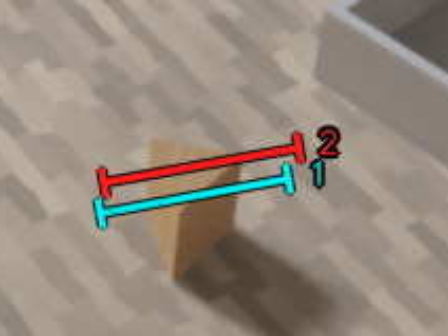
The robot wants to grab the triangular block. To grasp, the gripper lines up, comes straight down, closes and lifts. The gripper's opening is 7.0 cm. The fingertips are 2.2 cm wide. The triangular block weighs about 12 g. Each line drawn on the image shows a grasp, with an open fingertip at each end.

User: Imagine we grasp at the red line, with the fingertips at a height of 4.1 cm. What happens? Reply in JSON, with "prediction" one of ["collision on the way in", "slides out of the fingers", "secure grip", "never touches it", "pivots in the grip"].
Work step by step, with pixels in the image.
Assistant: Open fingertips: (103, 182) and (298, 147)
Way in: clear.
Between the pads: nothing. They close 0.4 cm short of it.
Answer: {"prediction": "never touches it"}
